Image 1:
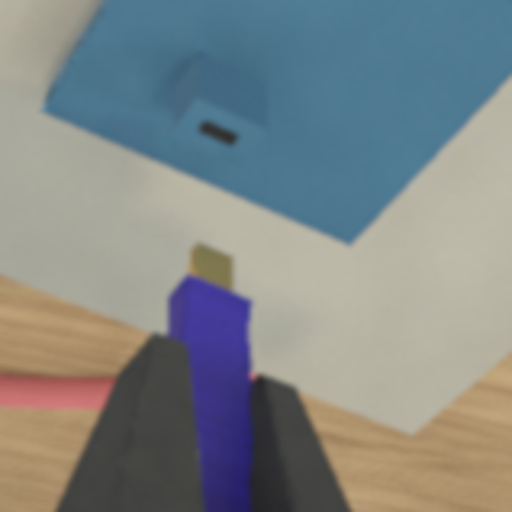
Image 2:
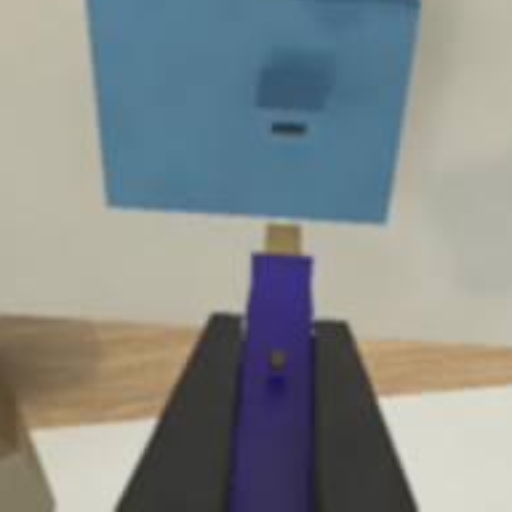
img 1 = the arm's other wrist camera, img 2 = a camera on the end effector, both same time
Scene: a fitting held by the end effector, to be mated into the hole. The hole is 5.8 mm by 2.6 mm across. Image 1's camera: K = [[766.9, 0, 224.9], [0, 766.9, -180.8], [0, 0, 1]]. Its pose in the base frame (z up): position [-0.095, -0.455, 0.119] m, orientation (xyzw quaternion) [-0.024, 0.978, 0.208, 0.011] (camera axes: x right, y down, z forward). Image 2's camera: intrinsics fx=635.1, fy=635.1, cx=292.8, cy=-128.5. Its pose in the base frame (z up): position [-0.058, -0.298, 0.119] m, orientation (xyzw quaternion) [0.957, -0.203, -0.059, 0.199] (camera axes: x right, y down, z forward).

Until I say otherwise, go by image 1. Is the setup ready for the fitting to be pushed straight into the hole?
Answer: Yes. It's lined up and straight, so guide it straight in.
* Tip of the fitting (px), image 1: [212, 253]
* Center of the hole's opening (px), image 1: [218, 133]
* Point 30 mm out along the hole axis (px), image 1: [206, 360]
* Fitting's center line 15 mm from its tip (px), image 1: [204, 392]
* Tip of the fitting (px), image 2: [283, 228]
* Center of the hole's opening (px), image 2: [288, 128]
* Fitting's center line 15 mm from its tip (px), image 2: [277, 343]
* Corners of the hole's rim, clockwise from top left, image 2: [271, 121], [306, 124], [305, 135], [271, 133]
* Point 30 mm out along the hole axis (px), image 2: [279, 316]
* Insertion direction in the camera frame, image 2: [0.03, -0.41, 0.91]
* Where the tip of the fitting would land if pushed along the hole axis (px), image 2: [288, 128]
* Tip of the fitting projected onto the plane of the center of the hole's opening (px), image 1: [218, 133]
